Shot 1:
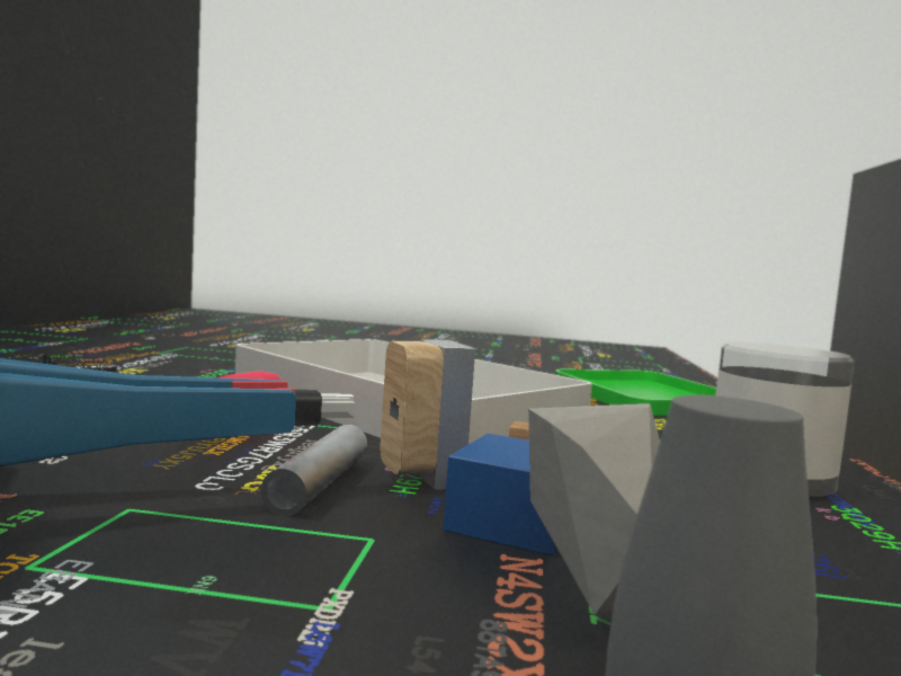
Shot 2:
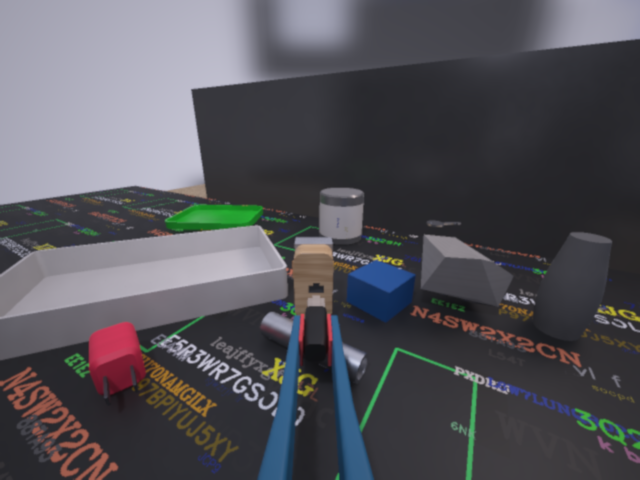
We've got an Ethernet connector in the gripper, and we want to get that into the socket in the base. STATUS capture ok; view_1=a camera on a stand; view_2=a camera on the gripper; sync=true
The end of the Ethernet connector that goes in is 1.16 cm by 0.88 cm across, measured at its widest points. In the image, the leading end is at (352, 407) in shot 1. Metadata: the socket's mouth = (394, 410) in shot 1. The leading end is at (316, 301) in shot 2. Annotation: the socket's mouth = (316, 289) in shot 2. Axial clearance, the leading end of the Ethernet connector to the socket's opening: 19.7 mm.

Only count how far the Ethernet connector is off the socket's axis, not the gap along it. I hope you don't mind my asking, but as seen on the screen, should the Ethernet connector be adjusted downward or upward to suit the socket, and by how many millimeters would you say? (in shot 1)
Downward, 2 mm

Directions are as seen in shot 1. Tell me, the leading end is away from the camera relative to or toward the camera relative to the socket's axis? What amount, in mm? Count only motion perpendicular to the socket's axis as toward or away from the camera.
0 mm
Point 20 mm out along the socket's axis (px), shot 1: (351, 411)
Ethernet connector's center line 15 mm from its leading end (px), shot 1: (318, 407)
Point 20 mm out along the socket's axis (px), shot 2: (316, 304)
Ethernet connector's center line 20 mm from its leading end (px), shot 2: (315, 319)
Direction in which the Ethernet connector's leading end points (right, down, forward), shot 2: [0.00, -0.35, 0.94]
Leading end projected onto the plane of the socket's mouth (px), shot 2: (316, 287)
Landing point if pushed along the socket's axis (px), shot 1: (394, 406)

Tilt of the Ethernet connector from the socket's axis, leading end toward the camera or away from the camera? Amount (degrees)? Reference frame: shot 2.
1° away

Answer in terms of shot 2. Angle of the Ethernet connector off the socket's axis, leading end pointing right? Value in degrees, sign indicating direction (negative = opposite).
1
